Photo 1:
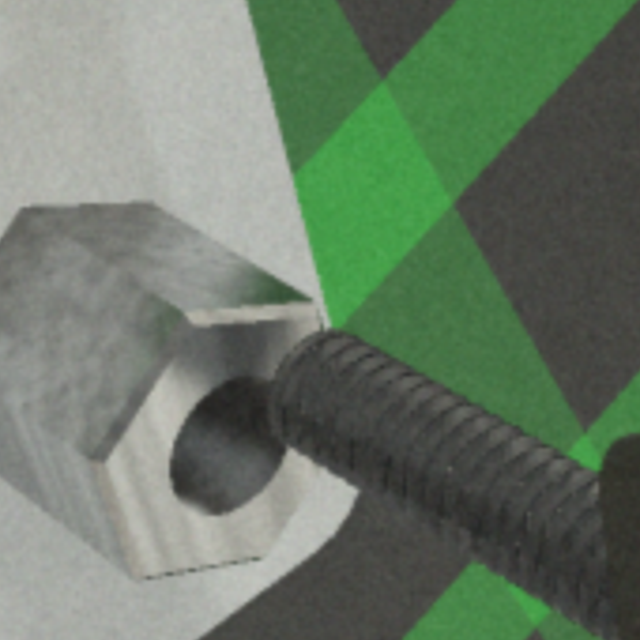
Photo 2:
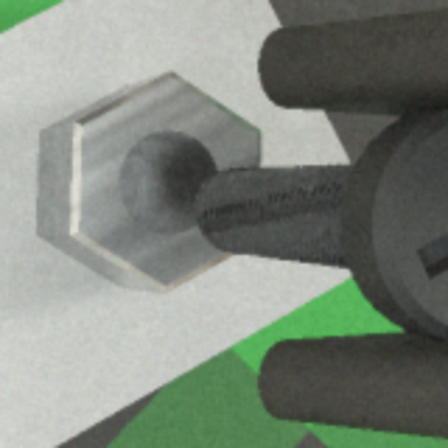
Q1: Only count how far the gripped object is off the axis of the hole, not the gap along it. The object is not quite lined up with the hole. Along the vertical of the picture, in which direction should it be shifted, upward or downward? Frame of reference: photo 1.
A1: Downward
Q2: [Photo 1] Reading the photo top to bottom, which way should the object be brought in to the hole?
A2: Toward the bottom
